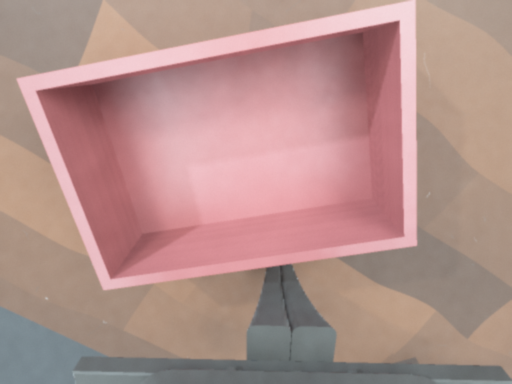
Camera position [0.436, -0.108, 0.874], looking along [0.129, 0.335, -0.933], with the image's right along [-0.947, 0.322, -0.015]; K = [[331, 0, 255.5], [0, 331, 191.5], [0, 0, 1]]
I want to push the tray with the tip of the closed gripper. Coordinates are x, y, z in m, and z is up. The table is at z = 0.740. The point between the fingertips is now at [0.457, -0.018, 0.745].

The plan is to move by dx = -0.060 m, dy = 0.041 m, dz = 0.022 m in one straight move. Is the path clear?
Yes
